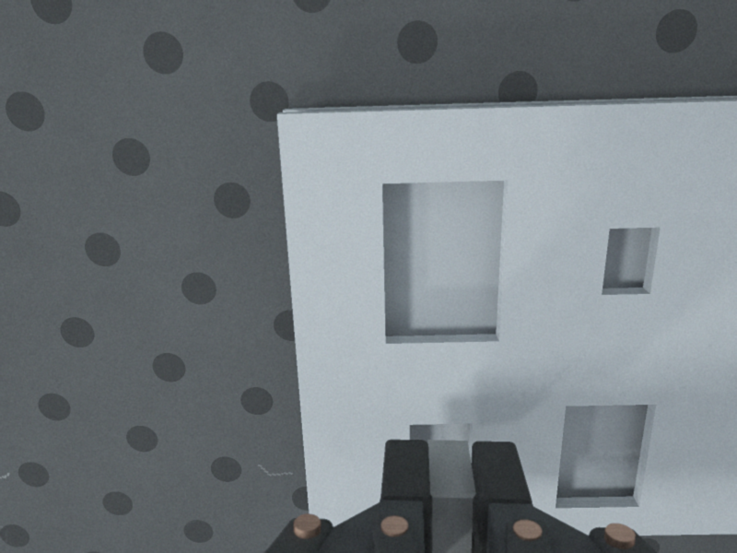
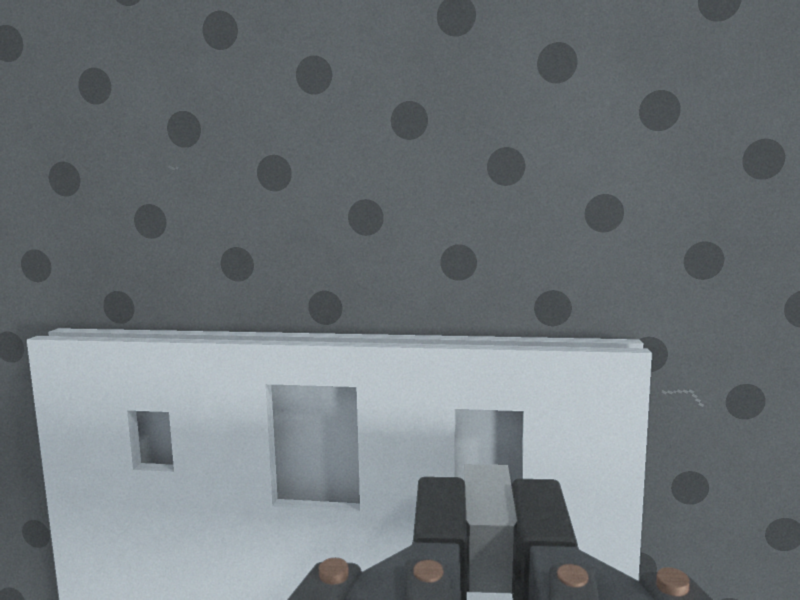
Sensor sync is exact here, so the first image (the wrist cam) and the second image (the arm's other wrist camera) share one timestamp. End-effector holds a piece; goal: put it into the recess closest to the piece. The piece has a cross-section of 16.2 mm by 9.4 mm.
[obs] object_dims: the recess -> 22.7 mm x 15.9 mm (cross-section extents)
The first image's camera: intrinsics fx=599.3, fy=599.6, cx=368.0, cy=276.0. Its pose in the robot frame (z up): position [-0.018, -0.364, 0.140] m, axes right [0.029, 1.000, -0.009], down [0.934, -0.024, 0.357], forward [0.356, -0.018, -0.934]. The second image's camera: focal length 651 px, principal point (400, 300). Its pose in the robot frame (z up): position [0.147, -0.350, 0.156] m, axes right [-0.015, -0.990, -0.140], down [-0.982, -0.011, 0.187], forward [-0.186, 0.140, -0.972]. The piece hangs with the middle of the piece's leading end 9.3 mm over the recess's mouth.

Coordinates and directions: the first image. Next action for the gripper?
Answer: Tilt the piece's rear end 3° right and 6° farther from the camera, pivoting on its leading end. Shift the piece 5 mm farther from the camera. Then guide it straight in.
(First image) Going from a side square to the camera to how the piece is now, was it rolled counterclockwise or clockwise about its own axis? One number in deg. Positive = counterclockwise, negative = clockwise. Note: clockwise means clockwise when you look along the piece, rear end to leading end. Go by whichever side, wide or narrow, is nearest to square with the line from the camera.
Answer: -5
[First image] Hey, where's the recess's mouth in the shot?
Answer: (440, 461)
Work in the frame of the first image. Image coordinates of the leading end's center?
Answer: (446, 468)
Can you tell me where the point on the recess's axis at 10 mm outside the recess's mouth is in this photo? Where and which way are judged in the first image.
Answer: (444, 487)
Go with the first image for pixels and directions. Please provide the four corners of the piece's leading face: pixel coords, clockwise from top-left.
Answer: (430, 440), (464, 441), (463, 495), (429, 494)
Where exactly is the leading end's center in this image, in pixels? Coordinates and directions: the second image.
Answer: (485, 495)
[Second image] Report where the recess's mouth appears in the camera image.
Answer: (488, 456)
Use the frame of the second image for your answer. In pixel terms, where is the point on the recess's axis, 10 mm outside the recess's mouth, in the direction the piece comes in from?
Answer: (488, 475)
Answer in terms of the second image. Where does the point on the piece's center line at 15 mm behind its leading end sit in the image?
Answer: (489, 538)
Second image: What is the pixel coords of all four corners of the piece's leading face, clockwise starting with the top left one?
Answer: (467, 465), (504, 465), (503, 525), (466, 524)
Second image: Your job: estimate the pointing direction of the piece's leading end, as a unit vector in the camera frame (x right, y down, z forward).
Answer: [0.07, -0.27, 0.96]
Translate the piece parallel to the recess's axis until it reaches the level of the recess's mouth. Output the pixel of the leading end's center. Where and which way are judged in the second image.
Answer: (485, 476)
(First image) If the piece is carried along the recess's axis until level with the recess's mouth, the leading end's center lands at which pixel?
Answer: (442, 444)
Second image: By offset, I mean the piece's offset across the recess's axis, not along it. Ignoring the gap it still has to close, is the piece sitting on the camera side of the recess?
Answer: No
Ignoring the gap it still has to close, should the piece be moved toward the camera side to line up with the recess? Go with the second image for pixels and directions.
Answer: Yes
